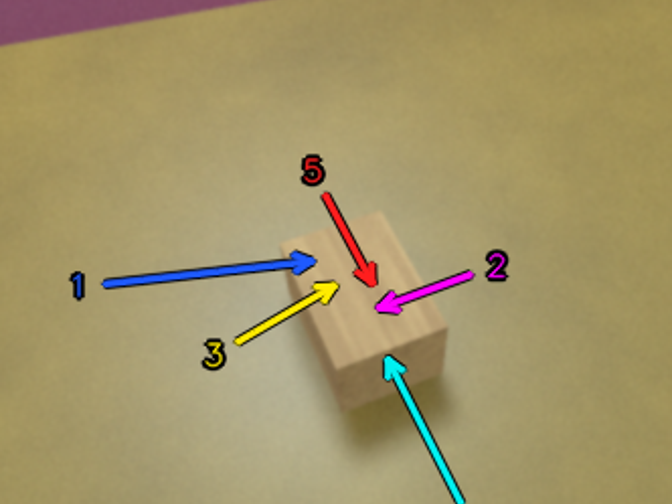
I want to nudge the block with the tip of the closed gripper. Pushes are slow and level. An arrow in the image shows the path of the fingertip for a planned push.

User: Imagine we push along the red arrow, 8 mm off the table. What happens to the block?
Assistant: It slides, and turns clockwise by about 25° (seen from above).
